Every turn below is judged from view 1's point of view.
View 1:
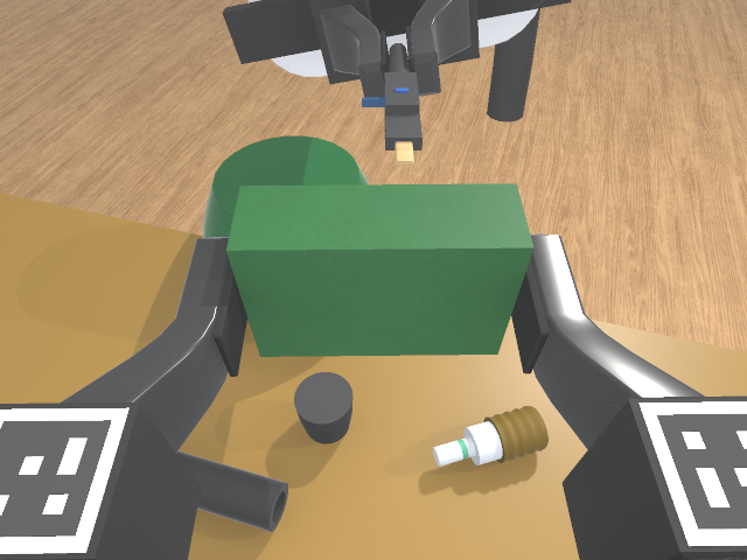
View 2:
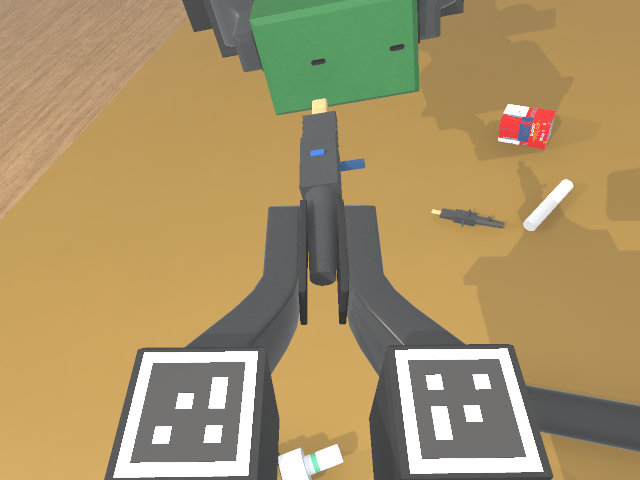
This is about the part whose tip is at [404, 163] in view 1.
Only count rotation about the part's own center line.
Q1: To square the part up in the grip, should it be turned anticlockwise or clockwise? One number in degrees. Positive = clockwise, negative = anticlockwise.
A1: -10
